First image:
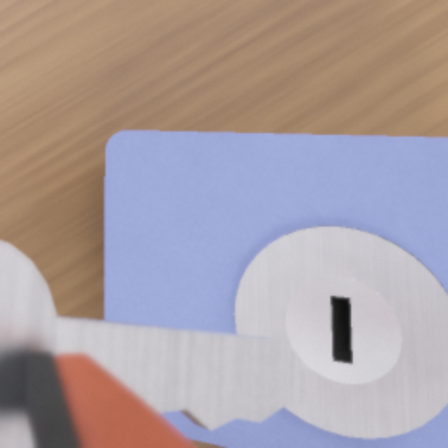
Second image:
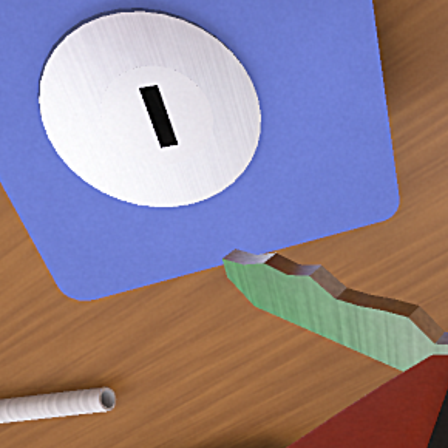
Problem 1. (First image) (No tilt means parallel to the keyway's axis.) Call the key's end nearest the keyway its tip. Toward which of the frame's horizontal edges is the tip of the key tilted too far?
Toward the bottom edge
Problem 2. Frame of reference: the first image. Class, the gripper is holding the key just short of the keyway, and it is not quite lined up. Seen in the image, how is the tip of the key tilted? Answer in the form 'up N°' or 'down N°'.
down 8°
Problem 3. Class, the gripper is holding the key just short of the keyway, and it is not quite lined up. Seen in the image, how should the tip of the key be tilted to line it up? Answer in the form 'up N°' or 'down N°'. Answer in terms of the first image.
up 8°
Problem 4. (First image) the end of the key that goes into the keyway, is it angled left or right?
right
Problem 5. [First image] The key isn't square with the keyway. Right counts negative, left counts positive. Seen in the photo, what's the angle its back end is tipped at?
33°
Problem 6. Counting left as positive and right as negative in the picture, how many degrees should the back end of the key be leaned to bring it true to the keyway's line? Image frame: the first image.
-33°
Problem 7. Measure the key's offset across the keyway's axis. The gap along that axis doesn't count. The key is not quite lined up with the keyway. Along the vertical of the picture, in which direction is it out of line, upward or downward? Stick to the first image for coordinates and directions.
Upward
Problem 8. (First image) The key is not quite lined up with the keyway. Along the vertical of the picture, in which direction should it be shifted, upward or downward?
Downward
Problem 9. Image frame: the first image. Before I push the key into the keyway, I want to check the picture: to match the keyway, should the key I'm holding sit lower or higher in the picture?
lower
